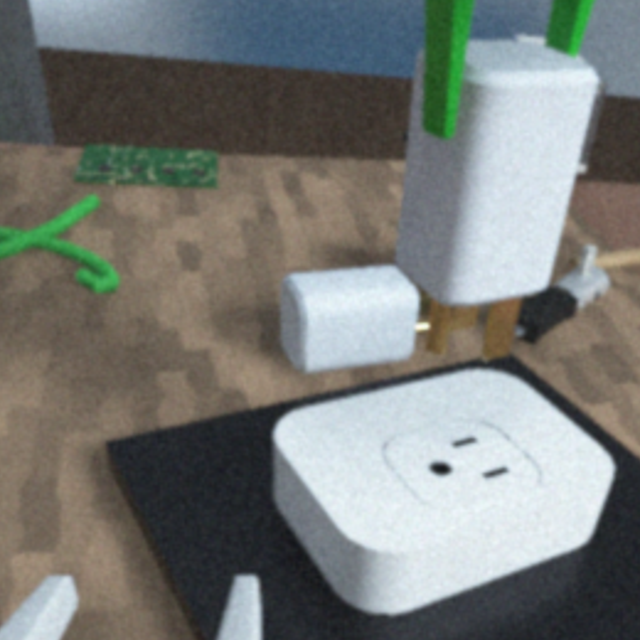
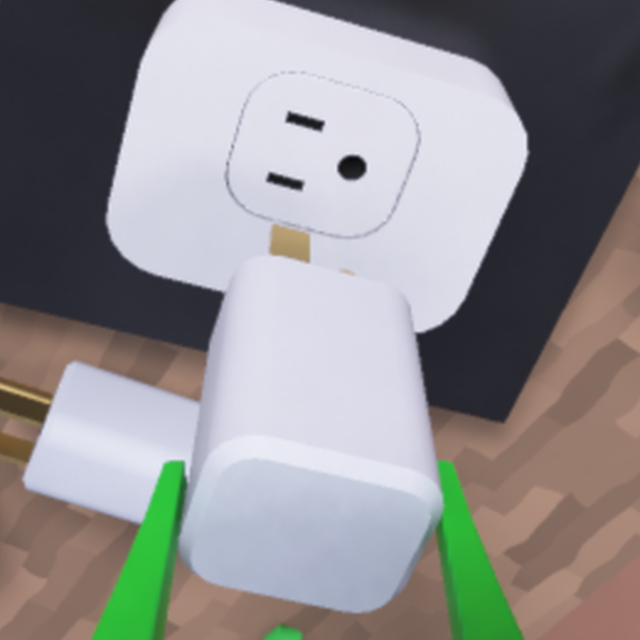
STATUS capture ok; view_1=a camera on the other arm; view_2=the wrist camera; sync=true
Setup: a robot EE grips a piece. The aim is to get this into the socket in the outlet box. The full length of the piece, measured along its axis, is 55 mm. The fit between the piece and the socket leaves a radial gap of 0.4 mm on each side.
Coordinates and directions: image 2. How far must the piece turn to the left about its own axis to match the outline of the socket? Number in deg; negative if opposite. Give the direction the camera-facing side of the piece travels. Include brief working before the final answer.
Across its tip, its midline runs from (261, 258) to (356, 283)
Matched to the socket, that would run from (261, 258) to (356, 283)
So it's rolled about 0°
Answer: 0
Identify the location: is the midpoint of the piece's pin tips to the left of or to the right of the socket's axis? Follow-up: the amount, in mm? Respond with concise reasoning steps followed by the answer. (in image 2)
Tip at (309, 271), socket at (321, 159)
Gap along the axis ≈ 25.3 mm
Pushed straight in, it lands at (309, 198)
Its miss has a component of 12.6 px to the left
Scale that way ≈ 5.38 px/mm
Offset = 12.6 / 5.38 = 2.3 mm
Answer: 2.3 mm left
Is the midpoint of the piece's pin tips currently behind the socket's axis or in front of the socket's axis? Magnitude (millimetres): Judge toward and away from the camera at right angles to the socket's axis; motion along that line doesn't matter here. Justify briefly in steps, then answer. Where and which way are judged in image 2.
Image 2: tip at (309, 271), socket at (321, 159)
Image 1: tip at (458, 347), socket at (461, 462)
Let g be the gap along the axis, d the offset away from image 2's camera, and s the offset to the right in image 2
s ≈ -2.3 mm
In image 2 it looks 18.2 mm out along the axis: 0.43 g + 0.9 d + 0.01 s = 18.2
In image 1 it looks 24.0 mm out along the axis: 0.81 g + 0.31 d - 0.5 s = 24.0
Solving: g = 25.0 mm, d = 8.3 mm
Answer: 8.3 mm behind
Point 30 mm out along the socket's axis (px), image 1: (485, 345)
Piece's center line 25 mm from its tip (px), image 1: (478, 231)
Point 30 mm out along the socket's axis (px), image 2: (323, 243)
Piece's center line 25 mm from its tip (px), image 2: (309, 368)
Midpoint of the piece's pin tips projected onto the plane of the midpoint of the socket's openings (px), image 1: (441, 442)
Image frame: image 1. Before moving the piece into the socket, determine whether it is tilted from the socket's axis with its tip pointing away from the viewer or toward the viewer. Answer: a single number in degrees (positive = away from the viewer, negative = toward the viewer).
0
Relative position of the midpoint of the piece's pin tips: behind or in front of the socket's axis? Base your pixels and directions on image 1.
Behind
